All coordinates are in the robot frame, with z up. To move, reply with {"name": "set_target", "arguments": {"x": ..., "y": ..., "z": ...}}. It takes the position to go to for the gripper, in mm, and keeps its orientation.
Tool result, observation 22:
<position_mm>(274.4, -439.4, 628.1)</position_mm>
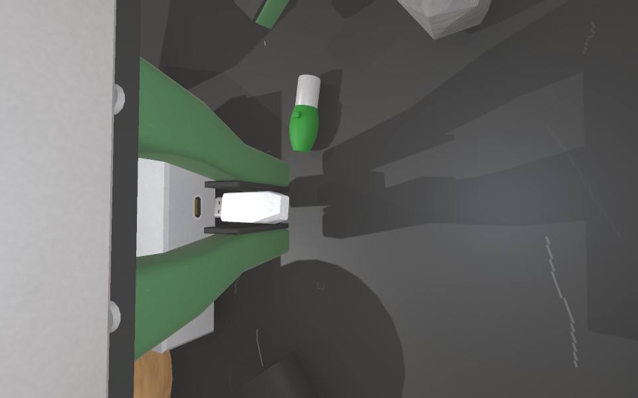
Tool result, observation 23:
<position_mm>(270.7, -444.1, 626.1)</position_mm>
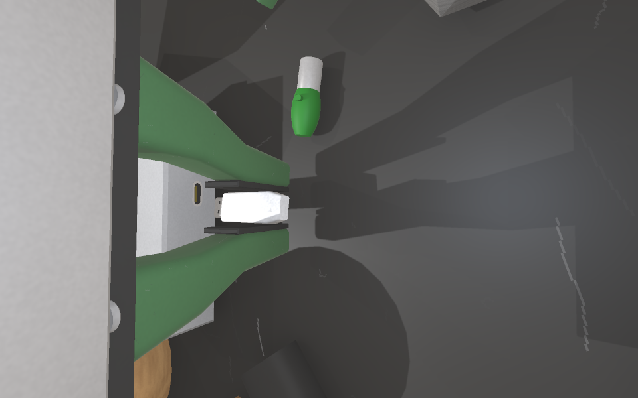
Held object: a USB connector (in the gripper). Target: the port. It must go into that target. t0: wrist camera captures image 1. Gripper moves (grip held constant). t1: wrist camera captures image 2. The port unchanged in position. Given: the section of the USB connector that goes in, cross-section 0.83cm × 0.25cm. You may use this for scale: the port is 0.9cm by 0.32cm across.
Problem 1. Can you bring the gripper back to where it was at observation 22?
{"name": "set_target", "arguments": {"x": 274.4, "y": -439.4, "z": 628.1}}
